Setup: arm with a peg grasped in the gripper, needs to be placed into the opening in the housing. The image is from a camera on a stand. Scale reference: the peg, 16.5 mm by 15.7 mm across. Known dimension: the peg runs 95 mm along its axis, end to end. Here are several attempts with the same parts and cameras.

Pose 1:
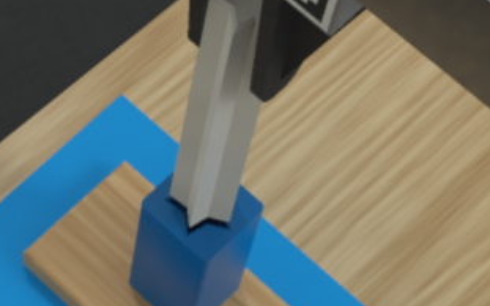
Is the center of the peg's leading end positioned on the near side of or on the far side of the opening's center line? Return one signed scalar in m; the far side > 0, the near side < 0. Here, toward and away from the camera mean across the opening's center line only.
0.0000
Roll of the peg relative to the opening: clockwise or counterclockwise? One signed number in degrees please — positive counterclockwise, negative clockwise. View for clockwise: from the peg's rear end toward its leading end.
0
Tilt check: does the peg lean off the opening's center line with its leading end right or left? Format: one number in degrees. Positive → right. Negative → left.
0
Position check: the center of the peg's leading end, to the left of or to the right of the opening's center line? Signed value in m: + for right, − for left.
0.0000

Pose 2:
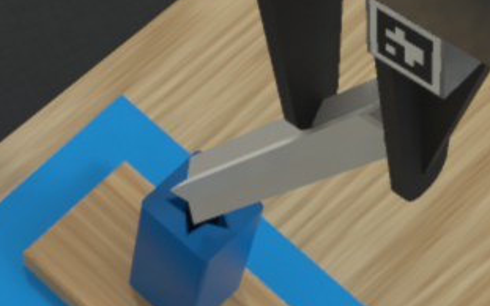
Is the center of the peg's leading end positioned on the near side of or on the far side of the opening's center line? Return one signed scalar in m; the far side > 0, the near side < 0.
-0.0029
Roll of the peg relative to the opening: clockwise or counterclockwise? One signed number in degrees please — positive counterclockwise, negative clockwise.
+14
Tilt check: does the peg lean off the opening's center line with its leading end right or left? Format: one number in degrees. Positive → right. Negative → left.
-21
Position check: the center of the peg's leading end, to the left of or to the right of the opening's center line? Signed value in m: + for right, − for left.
-0.0012

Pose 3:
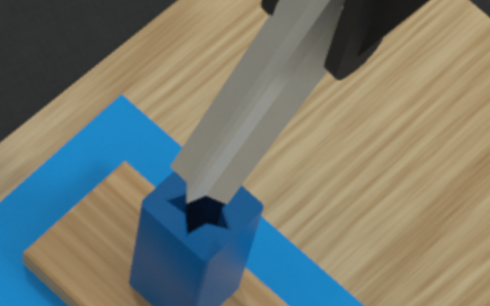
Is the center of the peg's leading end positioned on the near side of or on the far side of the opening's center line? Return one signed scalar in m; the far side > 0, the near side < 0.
-0.0027
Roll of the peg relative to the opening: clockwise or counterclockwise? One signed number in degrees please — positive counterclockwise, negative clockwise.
-5
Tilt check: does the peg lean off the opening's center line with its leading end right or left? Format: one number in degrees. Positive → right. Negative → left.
-11
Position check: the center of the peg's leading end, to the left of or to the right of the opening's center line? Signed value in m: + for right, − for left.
-0.0014

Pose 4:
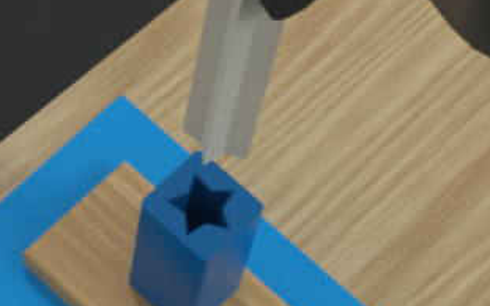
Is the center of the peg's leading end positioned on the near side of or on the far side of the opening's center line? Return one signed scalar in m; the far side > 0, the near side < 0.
0.0000
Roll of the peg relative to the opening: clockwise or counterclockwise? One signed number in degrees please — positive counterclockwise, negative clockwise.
0
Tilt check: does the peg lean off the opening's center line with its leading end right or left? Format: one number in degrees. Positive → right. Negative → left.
0
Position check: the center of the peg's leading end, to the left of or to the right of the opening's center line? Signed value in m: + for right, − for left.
0.0000
